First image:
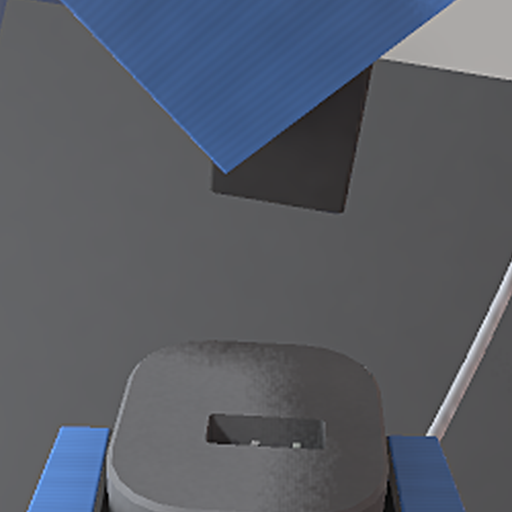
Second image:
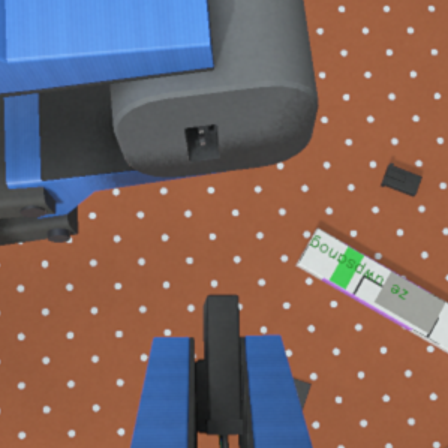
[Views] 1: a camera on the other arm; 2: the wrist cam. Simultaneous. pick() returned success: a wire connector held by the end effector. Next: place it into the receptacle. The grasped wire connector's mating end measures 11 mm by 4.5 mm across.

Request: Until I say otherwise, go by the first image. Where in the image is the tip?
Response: (278, 192)
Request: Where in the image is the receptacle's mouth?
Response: (265, 431)
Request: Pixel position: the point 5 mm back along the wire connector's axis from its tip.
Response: (287, 135)
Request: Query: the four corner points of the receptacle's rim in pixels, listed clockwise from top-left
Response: (209, 413), (324, 419), (325, 450), (204, 443)
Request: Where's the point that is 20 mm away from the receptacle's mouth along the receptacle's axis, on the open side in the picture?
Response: (275, 241)
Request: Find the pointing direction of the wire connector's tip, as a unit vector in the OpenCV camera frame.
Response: [-0.10, 0.77, 0.63]
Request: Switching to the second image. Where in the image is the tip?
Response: (219, 300)
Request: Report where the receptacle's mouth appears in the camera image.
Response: (202, 144)
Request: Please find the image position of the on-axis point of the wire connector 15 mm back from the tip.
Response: (222, 404)
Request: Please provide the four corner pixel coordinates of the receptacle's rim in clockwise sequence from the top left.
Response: (183, 128), (217, 123), (219, 158), (189, 162)
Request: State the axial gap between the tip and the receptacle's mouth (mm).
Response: 24.3 mm
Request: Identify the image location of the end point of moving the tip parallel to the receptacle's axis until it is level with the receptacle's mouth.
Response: (202, 144)
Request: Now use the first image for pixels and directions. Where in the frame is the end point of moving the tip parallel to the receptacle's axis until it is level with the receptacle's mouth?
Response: (267, 431)
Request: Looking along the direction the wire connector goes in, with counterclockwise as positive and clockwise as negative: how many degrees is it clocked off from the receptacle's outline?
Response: -6°
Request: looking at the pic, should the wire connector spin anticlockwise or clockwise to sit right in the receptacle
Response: anticlockwise
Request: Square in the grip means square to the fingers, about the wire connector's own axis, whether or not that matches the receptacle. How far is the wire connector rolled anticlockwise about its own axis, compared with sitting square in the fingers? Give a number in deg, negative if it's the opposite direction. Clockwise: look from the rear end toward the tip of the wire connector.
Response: -3
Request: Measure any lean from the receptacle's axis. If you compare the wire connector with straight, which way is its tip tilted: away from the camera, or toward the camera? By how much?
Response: Away from the camera, 5 degrees
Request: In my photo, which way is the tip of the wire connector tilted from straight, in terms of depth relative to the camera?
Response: Away from the camera
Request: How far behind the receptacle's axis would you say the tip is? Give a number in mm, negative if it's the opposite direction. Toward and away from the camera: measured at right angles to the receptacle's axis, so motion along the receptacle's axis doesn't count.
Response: 0.0
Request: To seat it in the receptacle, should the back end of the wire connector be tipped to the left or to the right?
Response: left
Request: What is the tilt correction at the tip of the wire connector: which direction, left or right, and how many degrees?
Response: Right, 5°
